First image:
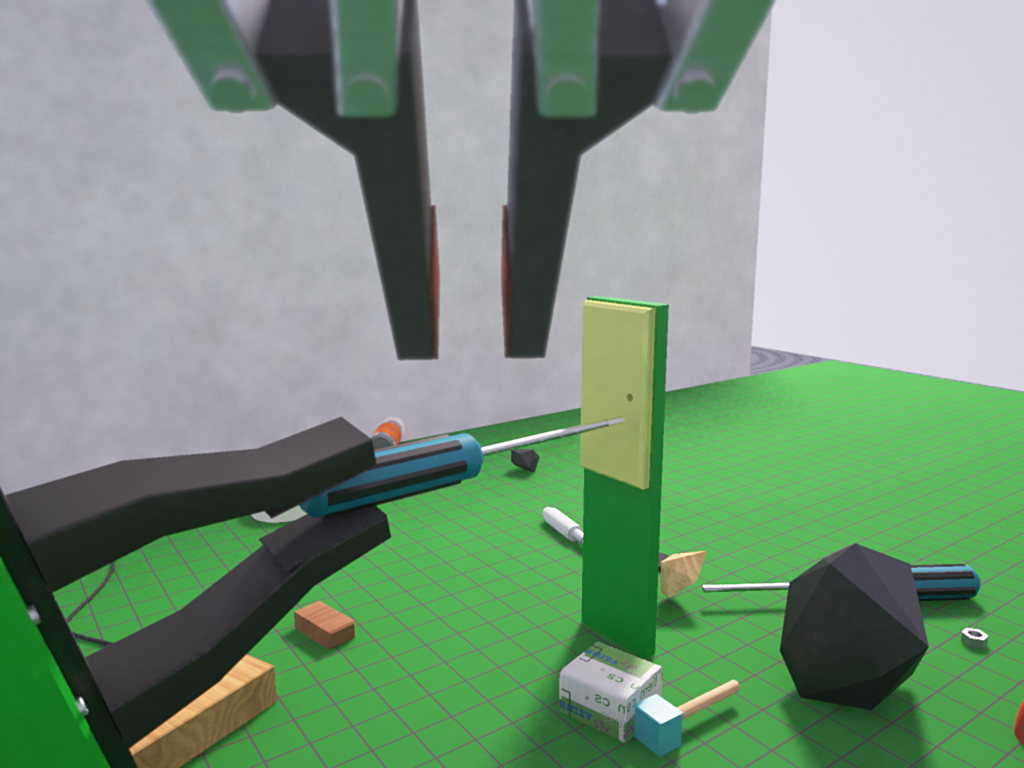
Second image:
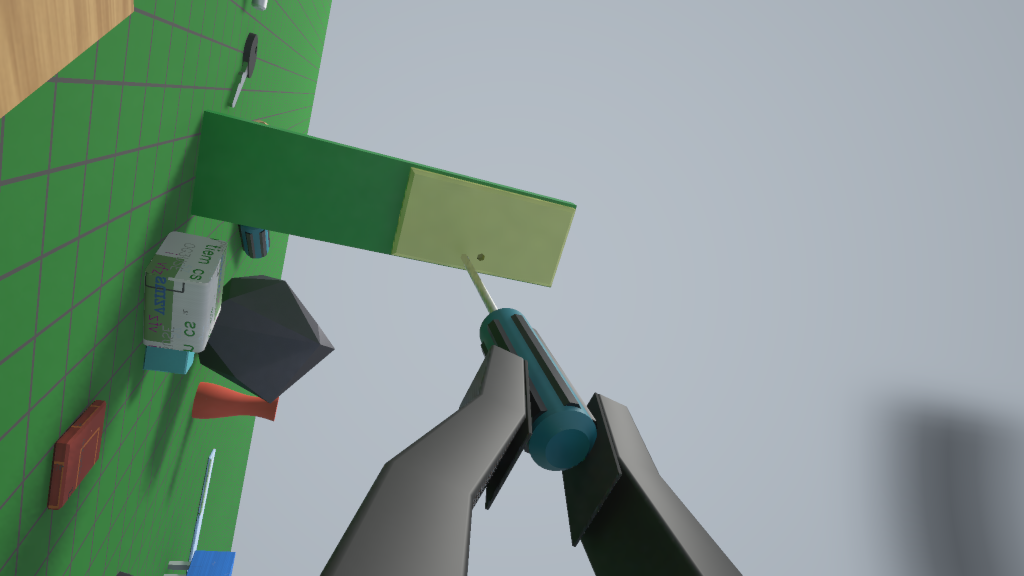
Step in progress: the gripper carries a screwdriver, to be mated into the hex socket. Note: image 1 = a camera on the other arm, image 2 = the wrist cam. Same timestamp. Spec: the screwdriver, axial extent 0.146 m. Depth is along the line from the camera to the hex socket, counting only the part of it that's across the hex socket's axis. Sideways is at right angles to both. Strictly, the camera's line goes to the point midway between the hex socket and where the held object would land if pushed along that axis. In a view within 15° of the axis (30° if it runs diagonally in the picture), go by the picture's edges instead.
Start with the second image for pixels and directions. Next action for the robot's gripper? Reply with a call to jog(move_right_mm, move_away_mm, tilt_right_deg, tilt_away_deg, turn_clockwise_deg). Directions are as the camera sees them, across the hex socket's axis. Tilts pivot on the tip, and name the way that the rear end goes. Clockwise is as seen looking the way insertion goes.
jog(6.6, 6.0, 0, 0, -11)
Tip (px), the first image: (622, 419)
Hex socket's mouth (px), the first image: (629, 397)
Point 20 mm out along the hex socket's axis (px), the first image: (596, 404)
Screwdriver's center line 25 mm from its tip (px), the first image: (580, 429)
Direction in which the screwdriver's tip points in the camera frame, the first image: [0.78, -0.13, 0.61]
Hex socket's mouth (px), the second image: (480, 257)
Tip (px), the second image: (464, 256)
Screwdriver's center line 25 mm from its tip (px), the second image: (473, 274)
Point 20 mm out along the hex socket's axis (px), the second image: (489, 271)
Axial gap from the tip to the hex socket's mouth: 4.5 mm
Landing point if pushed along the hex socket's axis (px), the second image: (462, 253)
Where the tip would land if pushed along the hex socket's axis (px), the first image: (629, 417)

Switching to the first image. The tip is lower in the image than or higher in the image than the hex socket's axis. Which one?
Lower

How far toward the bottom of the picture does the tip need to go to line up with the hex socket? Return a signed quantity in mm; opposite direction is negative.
-8.5
